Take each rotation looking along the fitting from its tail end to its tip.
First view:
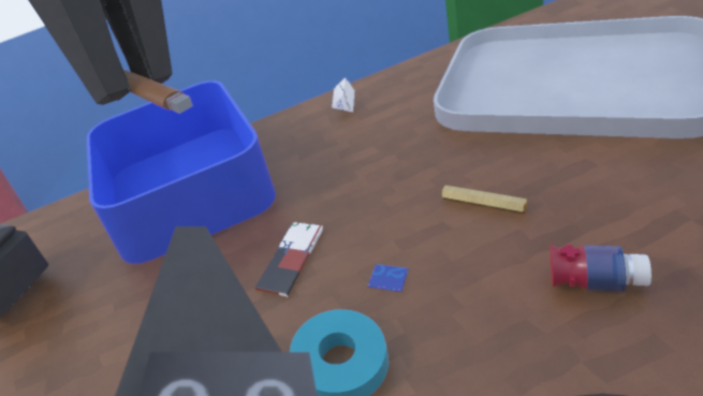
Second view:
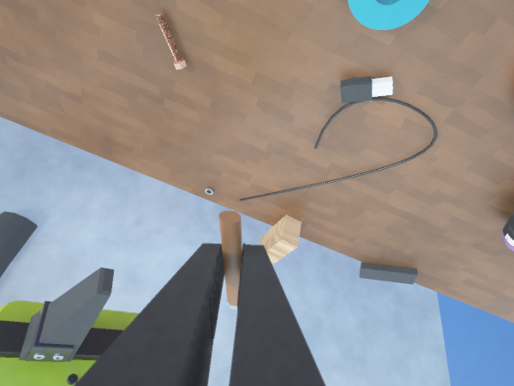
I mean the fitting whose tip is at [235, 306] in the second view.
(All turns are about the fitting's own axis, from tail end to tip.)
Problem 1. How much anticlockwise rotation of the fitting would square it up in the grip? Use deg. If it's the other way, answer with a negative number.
+10
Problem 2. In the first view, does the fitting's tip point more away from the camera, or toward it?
Toward
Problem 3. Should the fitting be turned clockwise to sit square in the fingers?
No
